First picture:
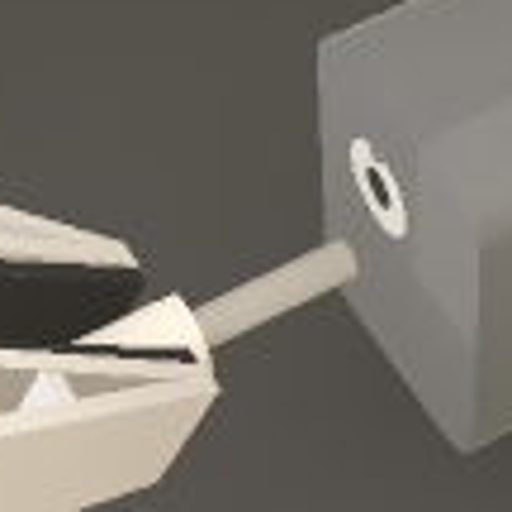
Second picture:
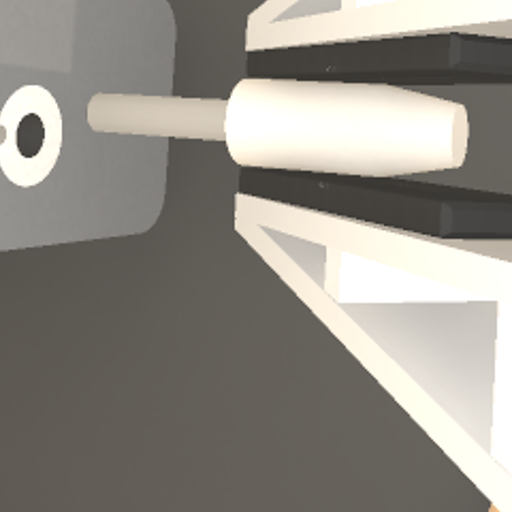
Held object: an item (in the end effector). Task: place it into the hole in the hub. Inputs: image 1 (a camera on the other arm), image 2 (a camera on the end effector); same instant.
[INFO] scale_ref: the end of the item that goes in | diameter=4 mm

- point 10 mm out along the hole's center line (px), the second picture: [109, 142]
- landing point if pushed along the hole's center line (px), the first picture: [393, 234]
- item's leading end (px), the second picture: [94, 111]
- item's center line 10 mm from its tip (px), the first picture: [264, 298]
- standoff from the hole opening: 5 mm
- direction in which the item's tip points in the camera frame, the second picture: [-0.88, -0.03, 0.47]
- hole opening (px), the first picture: [378, 188]
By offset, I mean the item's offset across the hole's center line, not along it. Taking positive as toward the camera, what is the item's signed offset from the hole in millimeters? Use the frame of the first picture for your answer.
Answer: -2 mm
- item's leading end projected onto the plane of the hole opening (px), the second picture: [57, 109]
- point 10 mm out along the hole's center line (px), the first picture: [290, 230]
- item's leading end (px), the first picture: [352, 255]
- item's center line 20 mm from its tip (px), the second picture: [264, 122]
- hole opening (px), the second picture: [30, 135]
